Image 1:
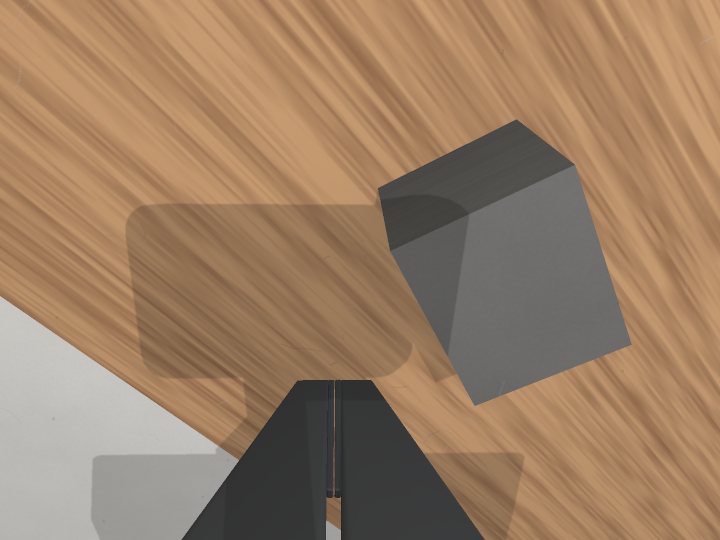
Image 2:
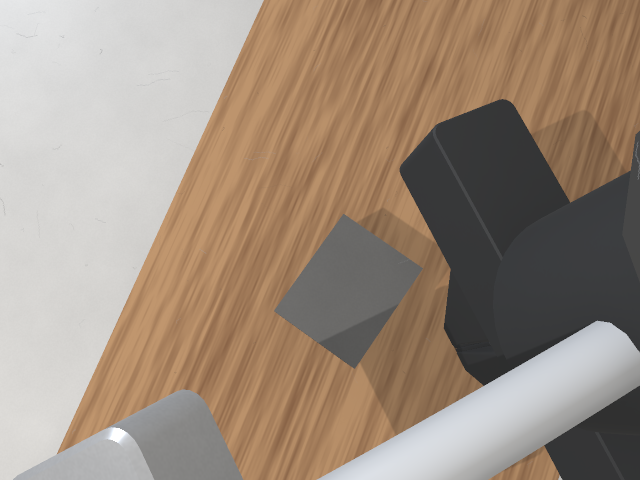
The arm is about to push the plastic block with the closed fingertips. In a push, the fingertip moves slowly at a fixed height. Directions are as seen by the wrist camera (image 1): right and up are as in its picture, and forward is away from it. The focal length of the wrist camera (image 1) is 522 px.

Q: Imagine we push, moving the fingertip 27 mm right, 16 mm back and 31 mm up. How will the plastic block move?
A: It slides, and turns clockwise by about 20° (seen from above).

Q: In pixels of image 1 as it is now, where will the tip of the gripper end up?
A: (450, 263)

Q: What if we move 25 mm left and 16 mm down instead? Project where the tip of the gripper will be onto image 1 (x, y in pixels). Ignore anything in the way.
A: (237, 445)
